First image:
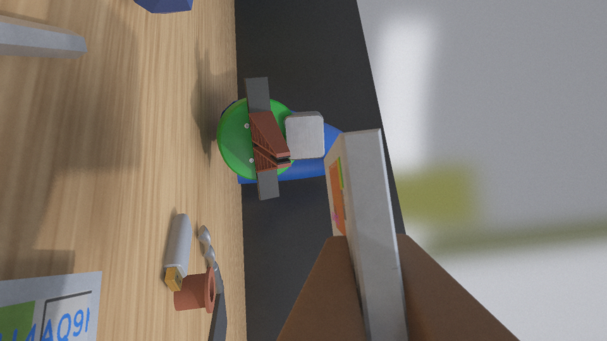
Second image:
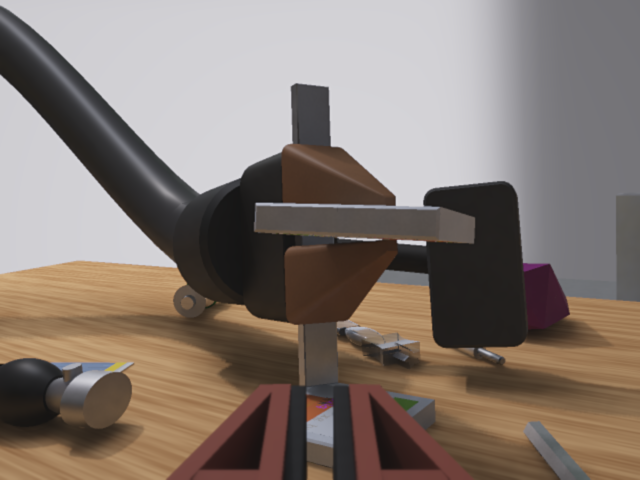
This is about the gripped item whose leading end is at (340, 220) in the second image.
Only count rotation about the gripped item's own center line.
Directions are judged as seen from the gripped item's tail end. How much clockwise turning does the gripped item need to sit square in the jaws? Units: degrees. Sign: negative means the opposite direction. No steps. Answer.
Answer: 5

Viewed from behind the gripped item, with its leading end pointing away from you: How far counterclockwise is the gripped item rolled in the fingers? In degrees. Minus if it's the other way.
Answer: 5
